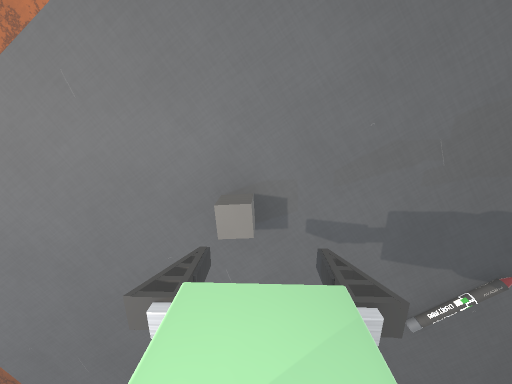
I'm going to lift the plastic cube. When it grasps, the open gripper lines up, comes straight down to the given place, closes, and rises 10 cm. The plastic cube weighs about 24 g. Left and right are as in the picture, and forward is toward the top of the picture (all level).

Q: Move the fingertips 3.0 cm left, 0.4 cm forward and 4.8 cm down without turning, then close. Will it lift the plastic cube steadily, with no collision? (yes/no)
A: yes
